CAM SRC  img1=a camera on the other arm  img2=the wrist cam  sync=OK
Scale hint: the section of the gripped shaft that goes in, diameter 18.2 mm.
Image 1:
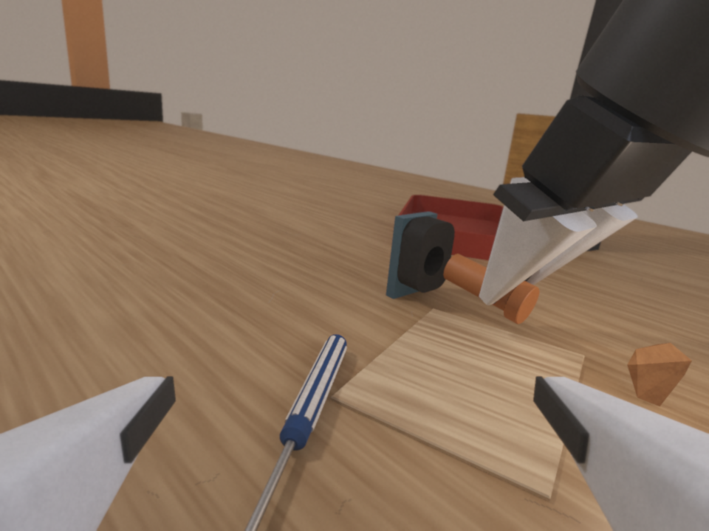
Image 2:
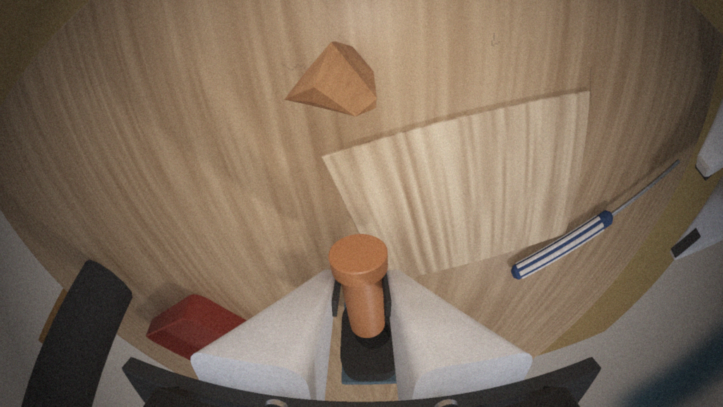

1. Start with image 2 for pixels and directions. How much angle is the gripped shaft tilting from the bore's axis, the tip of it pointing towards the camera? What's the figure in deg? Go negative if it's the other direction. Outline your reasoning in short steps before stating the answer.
If it were straight, the gripped shaft would be seen about 25° from end-on
It's seen about 33° from end-on
Its back end leans 33 - 25 = 8° further from the camera, so its tip points nearer to the camera
So: 8
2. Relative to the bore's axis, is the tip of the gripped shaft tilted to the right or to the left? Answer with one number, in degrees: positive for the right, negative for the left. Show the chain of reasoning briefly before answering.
Tip at (367, 323)
50 mm back along its center line: (358, 257)
If it were straight, that would be at (366, 269)
The difference has a component of 8.3 px to the left
At about 2.5 px/mm, that's 8.3 / 2.5 = 3.3 mm
Its back end leans asin(3.3 / 50) = 4° that way, so its tip points to the right
So: 4
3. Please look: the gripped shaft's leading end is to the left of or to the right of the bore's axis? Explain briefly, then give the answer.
Tip at (367, 323), bore at (372, 332)
Gap along the axis ≈ 12.8 mm
Pushed straight in, it lands at (367, 332)
Its miss has a component of 4.9 px to the left
Scale that way ≈ 1.74 px/mm
Offset = 4.9 / 1.74 = 2.8 mm
So: Left
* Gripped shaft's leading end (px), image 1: (452, 266)
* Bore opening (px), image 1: (434, 261)
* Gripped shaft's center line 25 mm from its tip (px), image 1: (486, 284)
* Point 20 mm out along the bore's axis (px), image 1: (459, 270)
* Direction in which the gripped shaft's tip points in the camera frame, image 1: [-0.69, -0.42, 0.59]
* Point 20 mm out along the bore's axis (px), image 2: (373, 318)
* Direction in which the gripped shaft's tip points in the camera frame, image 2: [0.09, 0.85, 0.53]
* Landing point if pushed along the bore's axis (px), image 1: (436, 260)
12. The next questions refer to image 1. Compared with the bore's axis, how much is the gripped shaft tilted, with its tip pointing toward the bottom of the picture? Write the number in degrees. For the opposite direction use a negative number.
-6
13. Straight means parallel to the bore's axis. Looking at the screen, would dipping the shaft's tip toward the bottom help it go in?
Yes
